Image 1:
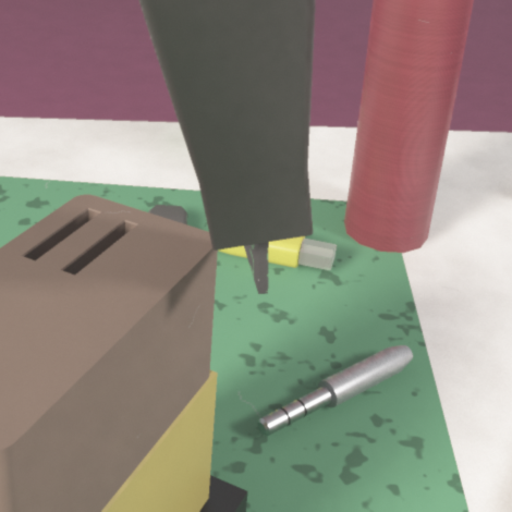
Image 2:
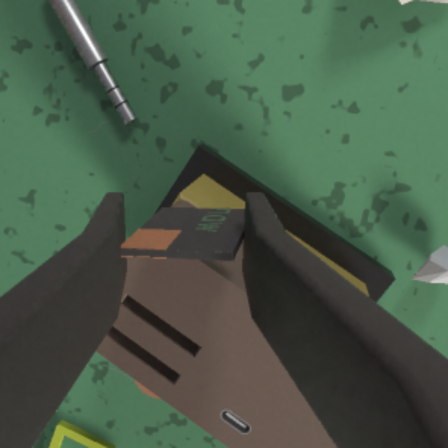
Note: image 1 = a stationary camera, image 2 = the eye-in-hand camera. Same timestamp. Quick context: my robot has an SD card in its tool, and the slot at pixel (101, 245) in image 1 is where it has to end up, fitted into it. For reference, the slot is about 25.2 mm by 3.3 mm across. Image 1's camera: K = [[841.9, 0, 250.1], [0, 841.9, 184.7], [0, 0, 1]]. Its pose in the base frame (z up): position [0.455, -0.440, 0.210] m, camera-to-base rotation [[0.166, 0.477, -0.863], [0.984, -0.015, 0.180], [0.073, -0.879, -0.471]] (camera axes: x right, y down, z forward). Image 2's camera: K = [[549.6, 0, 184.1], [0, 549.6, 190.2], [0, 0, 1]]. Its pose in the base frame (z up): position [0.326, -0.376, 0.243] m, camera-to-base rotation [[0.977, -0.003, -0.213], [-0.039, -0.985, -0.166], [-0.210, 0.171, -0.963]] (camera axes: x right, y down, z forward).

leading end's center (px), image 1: x=253, y=264
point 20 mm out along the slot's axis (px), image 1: x=100, y=169
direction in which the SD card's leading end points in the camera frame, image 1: [0.00, 0.90, 0.44]
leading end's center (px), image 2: x=207, y=211
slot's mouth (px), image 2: x=160, y=325
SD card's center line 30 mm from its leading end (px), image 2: x=177, y=250
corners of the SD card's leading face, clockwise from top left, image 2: x=163, y=206, x=254, y=208, x=254, y=216, x=163, y=214
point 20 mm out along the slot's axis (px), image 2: x=139, y=358
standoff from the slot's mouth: 4 mm
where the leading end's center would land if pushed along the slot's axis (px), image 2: x=210, y=208
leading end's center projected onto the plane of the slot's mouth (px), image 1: x=252, y=278
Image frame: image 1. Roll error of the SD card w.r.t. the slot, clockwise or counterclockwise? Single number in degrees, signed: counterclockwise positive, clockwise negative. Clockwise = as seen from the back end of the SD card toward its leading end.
35
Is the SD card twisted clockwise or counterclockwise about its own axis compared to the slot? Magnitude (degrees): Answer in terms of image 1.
counterclockwise, 35°
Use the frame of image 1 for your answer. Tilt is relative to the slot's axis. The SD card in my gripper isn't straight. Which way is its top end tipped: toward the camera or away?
Away from the camera.
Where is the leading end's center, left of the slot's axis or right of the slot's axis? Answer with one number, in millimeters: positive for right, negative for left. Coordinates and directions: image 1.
35
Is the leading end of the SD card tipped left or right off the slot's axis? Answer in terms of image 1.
right
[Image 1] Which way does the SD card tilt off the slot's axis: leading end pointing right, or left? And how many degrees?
right, 4°
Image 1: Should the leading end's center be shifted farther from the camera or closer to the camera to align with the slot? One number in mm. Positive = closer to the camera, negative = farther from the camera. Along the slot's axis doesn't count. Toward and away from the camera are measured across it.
-11
